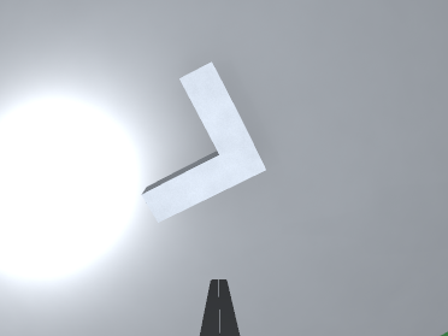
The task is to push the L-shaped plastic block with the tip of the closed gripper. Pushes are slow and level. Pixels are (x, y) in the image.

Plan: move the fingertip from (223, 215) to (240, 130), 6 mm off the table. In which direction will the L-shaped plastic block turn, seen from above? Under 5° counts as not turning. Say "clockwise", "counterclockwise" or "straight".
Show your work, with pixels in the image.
In the image, it goes mostly up.
The center of mass is at (208, 150).
The push's line passes right of the center of mass.
Pushing up, right of the center of mass, turns it counterclockwise.
Answer: counterclockwise
